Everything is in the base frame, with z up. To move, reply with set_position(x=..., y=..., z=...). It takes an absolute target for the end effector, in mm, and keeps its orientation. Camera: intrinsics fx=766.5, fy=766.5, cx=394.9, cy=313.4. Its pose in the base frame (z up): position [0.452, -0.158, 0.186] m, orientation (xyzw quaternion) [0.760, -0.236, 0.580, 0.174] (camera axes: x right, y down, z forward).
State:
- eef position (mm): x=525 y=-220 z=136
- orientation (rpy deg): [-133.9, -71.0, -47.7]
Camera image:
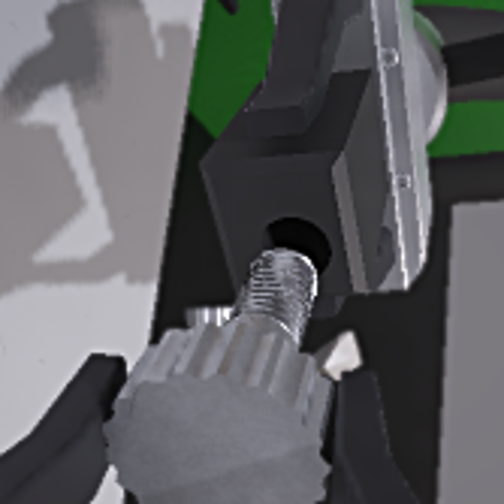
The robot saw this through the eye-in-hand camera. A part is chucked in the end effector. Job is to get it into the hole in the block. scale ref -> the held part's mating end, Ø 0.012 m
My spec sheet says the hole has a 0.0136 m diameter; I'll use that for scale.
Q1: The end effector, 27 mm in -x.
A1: set_position(x=498, y=-220, z=136)
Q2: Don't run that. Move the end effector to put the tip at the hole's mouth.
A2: set_position(x=536, y=-221, z=134)
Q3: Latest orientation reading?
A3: [-133.9, -71.0, -47.7]
